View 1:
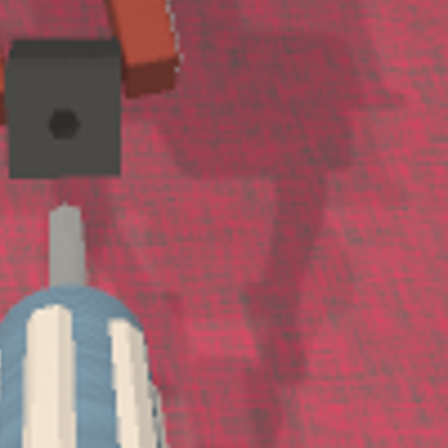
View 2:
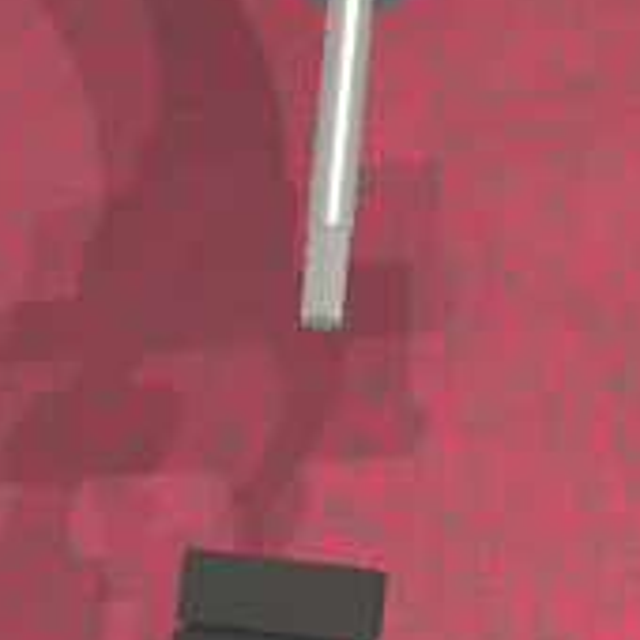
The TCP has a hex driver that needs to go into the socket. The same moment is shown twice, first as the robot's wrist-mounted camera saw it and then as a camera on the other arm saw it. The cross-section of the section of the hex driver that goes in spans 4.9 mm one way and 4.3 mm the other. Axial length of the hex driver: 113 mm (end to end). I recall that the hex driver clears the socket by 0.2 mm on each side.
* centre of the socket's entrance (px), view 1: (63, 124)
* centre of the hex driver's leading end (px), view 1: (66, 218)
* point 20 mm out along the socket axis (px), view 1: (60, 162)
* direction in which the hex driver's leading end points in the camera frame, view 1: [0.00, -0.48, 0.88]
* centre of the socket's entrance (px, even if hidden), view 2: (292, 562)
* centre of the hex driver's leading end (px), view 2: (321, 323)
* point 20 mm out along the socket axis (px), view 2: (315, 364)
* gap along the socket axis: 25.7 mm
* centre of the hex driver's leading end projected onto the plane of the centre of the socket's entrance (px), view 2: (292, 564)
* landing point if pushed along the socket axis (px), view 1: (70, 164)
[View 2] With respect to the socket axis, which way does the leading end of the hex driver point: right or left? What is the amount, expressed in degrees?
1 deg right
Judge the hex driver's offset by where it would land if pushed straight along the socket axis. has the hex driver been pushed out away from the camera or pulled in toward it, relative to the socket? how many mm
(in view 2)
pushed out away from the camera, 6.6 mm
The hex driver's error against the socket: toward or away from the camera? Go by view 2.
Away
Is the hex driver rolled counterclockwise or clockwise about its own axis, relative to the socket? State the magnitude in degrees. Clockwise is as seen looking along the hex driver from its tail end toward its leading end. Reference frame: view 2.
Hard to tell from this view: probably between 40 deg clockwise and 5 deg clockwise. A closer look or another angle would help.
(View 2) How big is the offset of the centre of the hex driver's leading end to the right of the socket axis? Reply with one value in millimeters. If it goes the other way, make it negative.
0.1
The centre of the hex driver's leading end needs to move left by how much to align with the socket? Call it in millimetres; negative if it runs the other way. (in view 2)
0.1
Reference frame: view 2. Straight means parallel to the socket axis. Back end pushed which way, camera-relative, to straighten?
Toward the camera.
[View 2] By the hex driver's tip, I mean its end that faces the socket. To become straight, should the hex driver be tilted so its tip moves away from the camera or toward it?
It should be tilted so its tip moves away from the camera.
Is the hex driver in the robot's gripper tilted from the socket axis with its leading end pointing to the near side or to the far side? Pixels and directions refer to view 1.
near side
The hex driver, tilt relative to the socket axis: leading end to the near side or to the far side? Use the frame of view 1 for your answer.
near side
